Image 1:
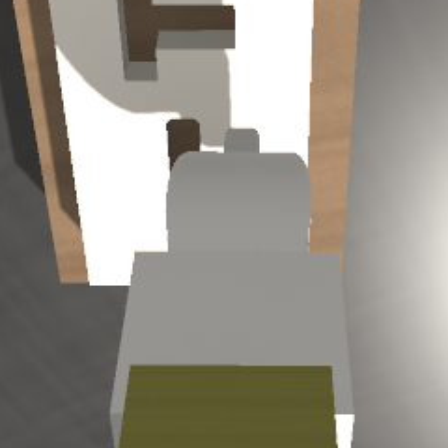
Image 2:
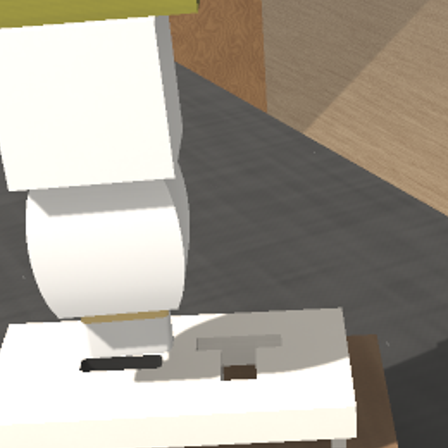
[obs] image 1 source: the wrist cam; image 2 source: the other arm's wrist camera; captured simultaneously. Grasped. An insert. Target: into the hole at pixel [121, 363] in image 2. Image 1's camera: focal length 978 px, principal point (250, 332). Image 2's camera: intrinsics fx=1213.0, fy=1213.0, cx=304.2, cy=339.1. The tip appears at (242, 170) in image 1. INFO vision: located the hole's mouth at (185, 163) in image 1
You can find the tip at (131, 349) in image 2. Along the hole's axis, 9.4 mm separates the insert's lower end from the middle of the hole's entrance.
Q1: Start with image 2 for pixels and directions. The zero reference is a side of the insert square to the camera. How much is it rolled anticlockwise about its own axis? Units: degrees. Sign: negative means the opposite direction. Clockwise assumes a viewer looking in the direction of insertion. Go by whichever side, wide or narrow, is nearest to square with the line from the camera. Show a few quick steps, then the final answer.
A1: Across its tip, its midline runs from (91, 352) to (171, 345)
Square to the camera, that would run from (90, 355) to (171, 342)
So it's rolled about 10° clockwise
Answer: -10

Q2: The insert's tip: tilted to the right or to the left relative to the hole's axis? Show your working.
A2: Tip at (131, 349)
50 mm back along its center line: (93, 117)
If it were straight, that would be at (103, 117)
The difference has a component of 9.8 px to the left
At about 5.41 px/mm, that's 9.8 / 5.41 = 1.8 mm
Its tail end leans asin(1.8 / 50) = 2° that way, so its tip points to the right
Answer: Right

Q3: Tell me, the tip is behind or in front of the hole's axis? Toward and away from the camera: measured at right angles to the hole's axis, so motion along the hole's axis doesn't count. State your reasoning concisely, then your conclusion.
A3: Image 2: tip at (131, 349), hole at (121, 363)
Image 1: tip at (242, 170), hole at (185, 163)
Let g be the gap along the axis, d the offset away from image 2's camera, and s the offset to the right in image 2
s ≈ 2.5 mm
In image 2 it looks 2.6 mm out along the axis: 0.87 g + 0.5 d = 2.6
In image 1 it looks 9.8 mm across the axis (right is positive): -0.96 d - 0.28 s = 9.8
Solving: g = 9.3 mm, d = -10.9 mm
Answer: In front

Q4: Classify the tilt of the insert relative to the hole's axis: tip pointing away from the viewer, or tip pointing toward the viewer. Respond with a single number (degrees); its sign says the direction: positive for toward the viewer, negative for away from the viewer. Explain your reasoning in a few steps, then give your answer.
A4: If it were straight, the insert would be seen about 61° from end-on
It's seen about 61° from end-on
Its tail end leans 61 - 61 = 0°
Answer: 0

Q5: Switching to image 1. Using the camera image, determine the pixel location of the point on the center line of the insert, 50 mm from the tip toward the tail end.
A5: (236, 378)

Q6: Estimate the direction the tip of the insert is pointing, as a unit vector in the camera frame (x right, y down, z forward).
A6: [0.01, -0.68, 0.74]

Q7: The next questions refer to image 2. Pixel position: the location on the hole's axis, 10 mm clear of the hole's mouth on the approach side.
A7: (116, 323)

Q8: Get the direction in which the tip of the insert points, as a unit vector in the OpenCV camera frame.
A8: [0.07, 0.87, 0.49]

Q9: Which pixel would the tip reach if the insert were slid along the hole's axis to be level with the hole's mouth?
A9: (136, 387)

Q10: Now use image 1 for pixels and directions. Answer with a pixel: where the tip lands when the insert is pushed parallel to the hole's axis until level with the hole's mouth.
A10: (242, 143)
